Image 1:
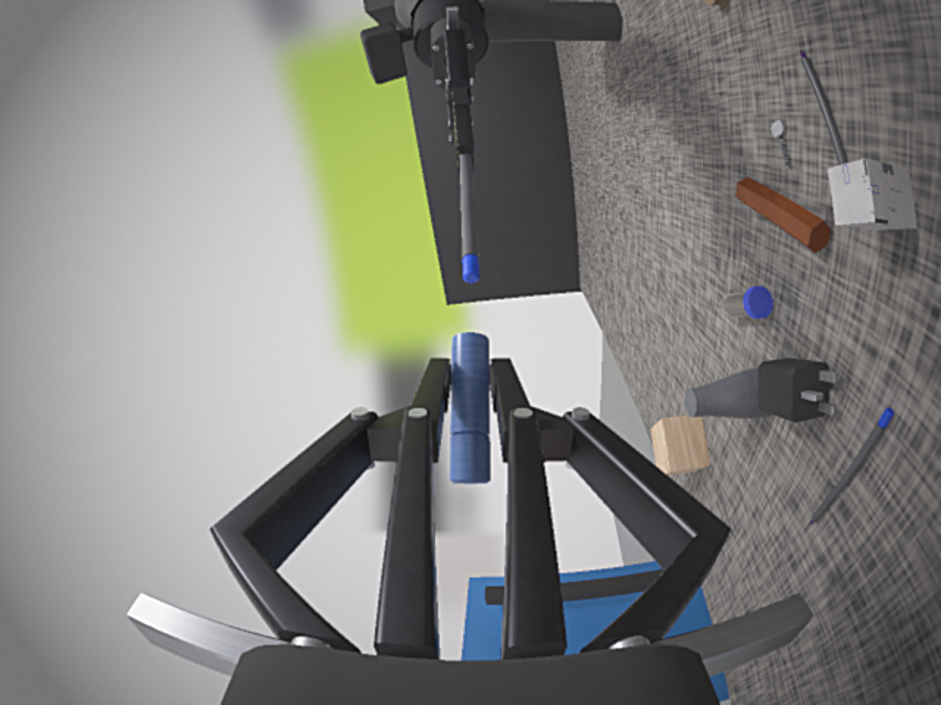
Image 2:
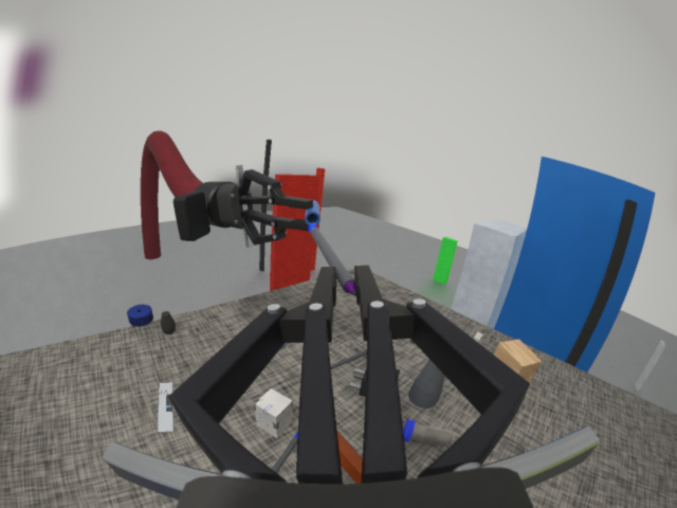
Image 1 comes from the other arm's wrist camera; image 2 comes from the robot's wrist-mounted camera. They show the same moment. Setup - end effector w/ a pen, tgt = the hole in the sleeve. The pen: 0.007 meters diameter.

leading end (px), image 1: [471, 279]
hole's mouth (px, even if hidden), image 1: [470, 339]
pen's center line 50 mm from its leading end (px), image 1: [468, 207]
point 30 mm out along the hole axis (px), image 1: [470, 275]
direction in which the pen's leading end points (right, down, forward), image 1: [0.03, 0.86, -0.51]
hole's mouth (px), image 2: [312, 218]
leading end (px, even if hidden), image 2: [312, 227]
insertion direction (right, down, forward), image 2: [-0.08, -0.38, 0.92]
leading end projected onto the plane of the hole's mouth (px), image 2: [312, 219]
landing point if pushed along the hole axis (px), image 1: [471, 339]

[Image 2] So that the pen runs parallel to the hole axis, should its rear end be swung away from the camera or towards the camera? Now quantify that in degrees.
away, 3°

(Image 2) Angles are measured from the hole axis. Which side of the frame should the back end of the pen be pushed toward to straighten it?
Left

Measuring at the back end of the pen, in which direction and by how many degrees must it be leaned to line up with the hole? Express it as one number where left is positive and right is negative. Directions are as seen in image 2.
+9°

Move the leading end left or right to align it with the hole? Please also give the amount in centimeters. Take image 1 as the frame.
left, 0.04 cm

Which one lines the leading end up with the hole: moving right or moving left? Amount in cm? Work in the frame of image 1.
left, 0.04 cm
